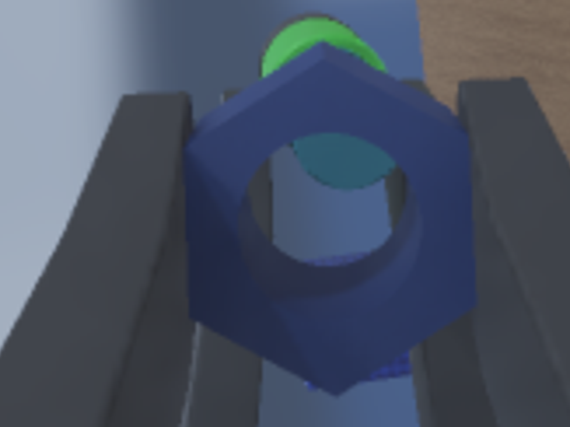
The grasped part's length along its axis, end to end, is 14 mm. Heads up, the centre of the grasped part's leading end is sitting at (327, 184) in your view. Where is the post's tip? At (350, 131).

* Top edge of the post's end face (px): (349, 75)
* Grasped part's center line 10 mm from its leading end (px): (329, 214)
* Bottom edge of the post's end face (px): (350, 187)
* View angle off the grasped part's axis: 15°
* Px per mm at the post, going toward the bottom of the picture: 7.7
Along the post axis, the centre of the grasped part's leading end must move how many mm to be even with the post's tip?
Can't tell exactly when looking along the axis: about 26 to 41 mm. A side view would settle it.
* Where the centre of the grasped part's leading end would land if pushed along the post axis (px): (305, 126)
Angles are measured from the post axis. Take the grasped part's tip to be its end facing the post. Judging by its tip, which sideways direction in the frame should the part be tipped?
Left
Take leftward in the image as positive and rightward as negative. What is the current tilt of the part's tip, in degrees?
-6°
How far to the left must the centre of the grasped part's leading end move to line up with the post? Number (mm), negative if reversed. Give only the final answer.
-6
